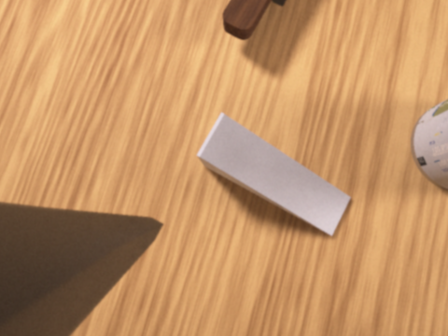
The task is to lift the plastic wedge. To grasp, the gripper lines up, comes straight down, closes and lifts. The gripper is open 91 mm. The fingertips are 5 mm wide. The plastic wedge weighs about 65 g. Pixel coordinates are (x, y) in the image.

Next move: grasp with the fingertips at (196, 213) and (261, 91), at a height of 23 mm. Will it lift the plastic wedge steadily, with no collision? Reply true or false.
true
